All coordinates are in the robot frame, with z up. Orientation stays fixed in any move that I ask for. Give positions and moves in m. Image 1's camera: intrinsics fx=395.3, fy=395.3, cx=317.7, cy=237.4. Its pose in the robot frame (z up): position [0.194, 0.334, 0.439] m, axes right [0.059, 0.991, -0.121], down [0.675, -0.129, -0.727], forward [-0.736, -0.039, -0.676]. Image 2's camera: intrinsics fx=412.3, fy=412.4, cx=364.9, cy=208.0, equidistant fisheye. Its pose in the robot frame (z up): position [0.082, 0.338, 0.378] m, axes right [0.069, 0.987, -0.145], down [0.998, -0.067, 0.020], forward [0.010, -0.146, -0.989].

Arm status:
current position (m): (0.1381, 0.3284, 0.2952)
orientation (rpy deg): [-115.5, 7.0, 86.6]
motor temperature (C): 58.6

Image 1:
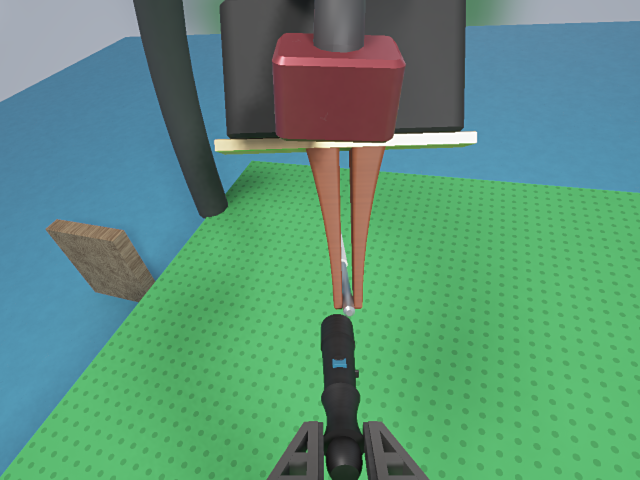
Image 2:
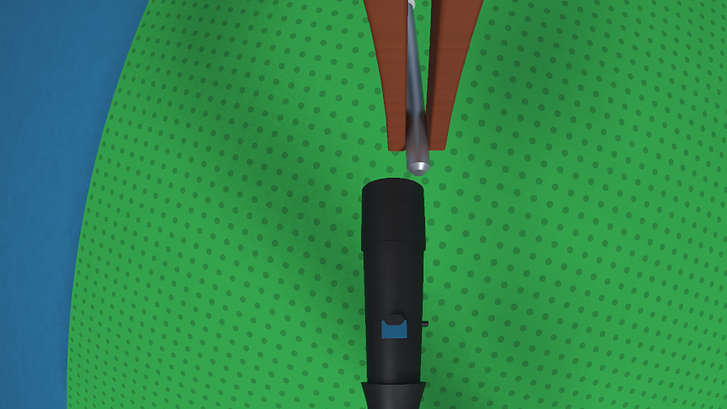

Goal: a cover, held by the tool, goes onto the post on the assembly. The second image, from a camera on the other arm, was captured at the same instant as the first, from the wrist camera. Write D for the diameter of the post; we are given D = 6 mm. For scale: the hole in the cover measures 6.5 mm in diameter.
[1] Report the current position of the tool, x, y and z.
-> (0.1381, 0.3284, 0.2952)
